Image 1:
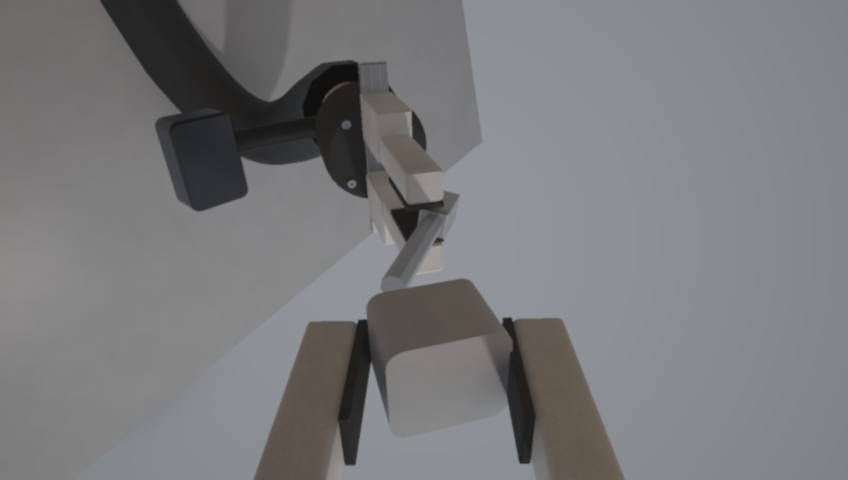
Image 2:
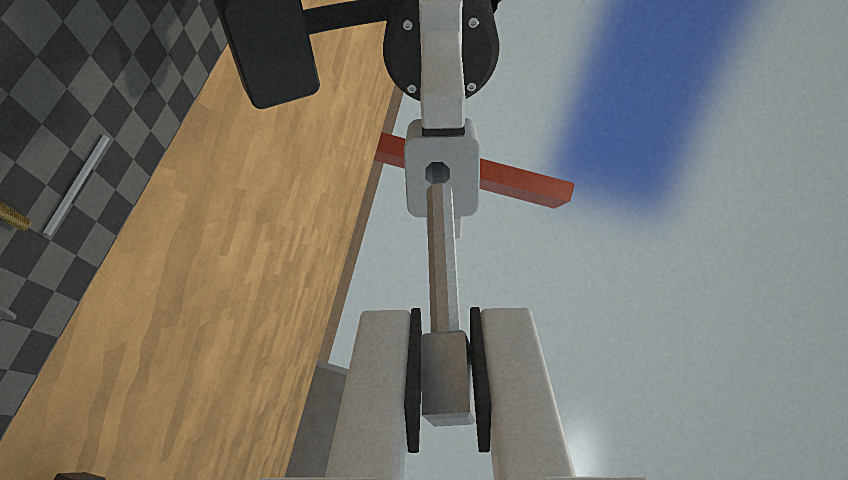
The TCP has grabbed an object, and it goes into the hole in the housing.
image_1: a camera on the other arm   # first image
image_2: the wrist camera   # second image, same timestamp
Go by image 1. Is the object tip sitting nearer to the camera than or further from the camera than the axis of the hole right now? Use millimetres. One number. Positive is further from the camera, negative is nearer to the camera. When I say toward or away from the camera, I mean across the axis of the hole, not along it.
0.2

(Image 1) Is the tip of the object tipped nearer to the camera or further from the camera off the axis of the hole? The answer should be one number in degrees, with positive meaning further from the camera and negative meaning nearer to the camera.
-11

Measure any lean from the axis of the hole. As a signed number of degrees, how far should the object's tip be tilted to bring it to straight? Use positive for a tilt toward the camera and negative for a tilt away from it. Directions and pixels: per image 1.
-11°

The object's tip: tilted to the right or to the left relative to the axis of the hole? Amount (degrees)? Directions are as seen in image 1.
29 degrees left

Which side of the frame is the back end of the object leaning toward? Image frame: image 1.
Right

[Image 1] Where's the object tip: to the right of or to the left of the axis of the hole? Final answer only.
Left

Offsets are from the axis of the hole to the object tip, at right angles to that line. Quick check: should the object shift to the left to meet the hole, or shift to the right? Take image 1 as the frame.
It should shift to the right.
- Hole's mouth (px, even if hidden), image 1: (414, 321)
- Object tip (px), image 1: (392, 287)
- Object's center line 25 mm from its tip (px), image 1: (415, 251)
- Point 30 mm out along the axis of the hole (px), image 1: (391, 268)
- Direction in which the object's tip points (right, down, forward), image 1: [-0.26, 0.43, -0.86]
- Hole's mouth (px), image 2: (437, 173)
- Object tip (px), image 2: (439, 190)
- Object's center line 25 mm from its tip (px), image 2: (442, 259)
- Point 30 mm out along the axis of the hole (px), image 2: (437, 209)
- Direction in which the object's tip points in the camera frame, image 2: [-0.02, -0.87, 0.50]
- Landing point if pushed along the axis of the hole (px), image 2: (439, 169)
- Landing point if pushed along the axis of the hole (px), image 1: (408, 324)
